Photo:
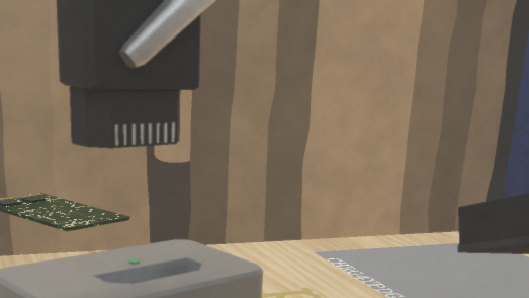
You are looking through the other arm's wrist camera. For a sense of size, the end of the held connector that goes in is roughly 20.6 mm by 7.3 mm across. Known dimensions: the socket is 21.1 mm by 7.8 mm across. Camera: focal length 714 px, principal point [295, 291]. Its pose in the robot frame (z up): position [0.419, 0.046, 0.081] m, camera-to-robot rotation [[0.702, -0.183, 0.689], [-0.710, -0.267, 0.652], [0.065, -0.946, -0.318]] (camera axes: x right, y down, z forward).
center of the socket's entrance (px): [154, 271]
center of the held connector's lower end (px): [133, 143]
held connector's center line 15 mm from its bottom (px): [132, 56]
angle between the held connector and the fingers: 50 deg
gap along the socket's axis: 23 mm
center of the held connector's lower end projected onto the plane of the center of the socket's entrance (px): [133, 264]

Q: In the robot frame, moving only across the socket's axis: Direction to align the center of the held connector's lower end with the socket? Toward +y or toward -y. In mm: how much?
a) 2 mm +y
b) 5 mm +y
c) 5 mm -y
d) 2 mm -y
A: c

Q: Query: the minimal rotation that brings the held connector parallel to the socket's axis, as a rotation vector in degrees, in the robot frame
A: [0, 0, 0]

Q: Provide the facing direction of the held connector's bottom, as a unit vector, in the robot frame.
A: [0.00, 0.00, -1.00]

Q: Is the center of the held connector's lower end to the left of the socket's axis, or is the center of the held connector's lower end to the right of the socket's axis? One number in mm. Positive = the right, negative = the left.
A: -4

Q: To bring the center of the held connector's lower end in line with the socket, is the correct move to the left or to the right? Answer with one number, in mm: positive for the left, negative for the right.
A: -4

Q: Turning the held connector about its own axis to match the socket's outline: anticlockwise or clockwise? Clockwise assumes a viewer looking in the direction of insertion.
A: clockwise

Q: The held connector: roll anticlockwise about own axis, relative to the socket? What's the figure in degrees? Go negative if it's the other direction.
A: 4

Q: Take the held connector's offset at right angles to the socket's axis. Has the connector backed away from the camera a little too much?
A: Yes

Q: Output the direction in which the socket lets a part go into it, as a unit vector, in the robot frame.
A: [0.00, 0.00, -1.00]

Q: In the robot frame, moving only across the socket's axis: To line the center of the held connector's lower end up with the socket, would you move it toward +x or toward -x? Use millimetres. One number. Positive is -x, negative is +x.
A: -1
